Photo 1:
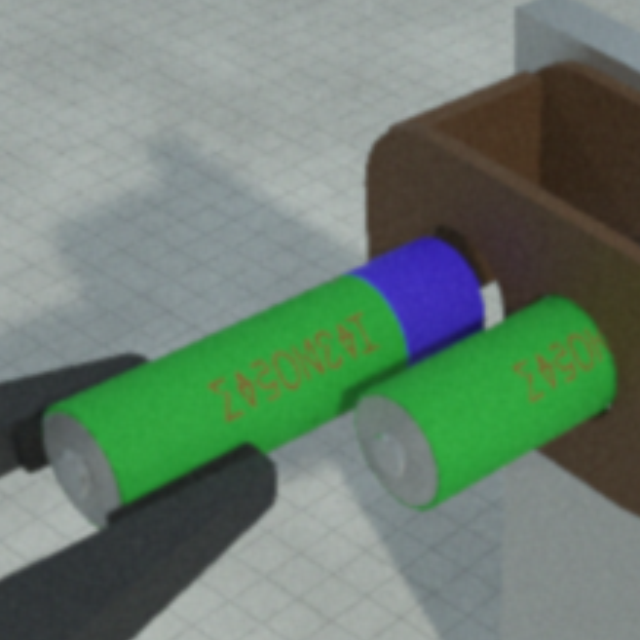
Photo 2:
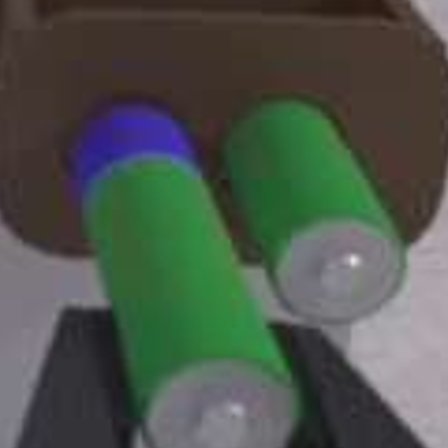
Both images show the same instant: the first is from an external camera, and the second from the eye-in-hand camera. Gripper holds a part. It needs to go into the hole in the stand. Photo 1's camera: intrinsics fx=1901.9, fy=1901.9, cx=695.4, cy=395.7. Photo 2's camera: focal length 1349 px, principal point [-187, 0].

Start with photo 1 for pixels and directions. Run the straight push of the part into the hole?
Yes. It's lined up and straight, so guide it straight in.
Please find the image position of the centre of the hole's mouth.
[457, 286]
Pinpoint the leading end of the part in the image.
[446, 293]
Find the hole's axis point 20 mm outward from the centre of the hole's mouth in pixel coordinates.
[323, 352]
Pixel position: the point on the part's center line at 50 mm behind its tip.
[80, 471]
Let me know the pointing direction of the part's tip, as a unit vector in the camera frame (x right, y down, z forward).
[0.66, -0.40, 0.64]
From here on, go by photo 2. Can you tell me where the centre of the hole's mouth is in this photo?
[127, 149]
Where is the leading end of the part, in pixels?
[129, 157]
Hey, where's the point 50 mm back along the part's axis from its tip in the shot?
[220, 420]
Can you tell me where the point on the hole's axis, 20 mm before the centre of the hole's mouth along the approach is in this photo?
[152, 236]
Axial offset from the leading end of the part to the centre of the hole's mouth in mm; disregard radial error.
2 mm
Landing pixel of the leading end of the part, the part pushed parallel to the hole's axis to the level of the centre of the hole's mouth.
[127, 150]
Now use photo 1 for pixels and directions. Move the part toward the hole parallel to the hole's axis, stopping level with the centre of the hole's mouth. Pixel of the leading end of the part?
[457, 288]
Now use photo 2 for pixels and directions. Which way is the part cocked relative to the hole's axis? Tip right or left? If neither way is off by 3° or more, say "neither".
neither
